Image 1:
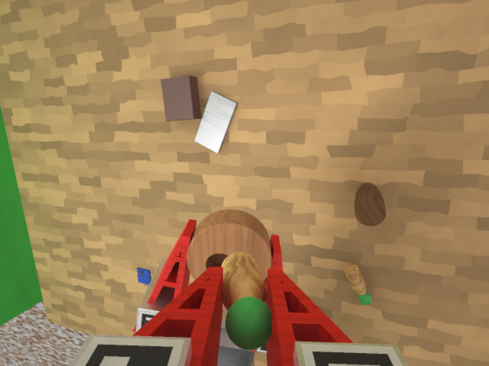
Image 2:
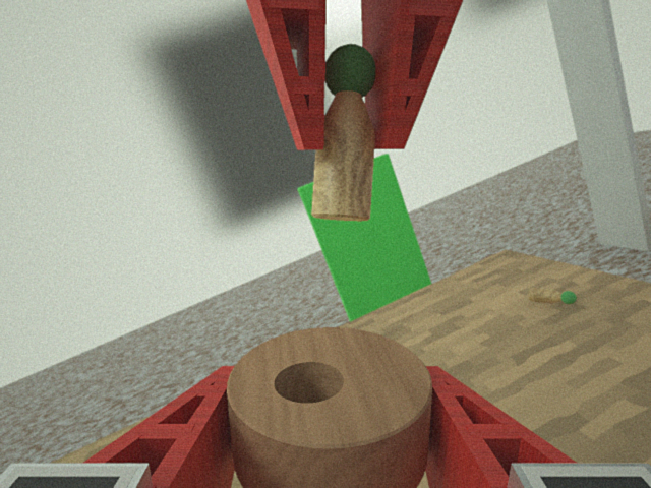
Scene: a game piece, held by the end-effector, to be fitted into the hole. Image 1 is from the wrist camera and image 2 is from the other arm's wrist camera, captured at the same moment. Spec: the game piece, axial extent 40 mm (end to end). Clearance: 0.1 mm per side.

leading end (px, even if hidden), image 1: (239, 269)
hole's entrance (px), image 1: (219, 265)
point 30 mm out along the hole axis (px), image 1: (211, 311)
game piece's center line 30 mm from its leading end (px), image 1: (247, 314)
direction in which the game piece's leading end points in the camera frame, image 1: [-0.11, -0.11, 0.99]
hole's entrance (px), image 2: (309, 380)
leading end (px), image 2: (340, 218)
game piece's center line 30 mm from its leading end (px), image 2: (349, 89)
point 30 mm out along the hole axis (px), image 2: (305, 233)
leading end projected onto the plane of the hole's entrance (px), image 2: (340, 332)
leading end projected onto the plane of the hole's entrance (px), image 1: (241, 231)
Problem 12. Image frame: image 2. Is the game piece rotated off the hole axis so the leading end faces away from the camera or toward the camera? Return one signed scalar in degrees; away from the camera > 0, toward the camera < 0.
-13
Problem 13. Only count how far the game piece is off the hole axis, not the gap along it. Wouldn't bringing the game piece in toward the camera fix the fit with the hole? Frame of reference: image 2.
Yes
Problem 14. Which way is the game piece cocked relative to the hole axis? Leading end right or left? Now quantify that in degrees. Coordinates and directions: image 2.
left, 4°
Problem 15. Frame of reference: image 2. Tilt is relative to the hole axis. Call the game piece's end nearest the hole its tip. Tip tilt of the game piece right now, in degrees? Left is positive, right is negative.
+4°
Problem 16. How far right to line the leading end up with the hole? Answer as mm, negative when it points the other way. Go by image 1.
-8
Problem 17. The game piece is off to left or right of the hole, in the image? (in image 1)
Right
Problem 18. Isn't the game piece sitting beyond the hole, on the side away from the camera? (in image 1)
No
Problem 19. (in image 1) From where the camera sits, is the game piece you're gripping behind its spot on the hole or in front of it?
In front
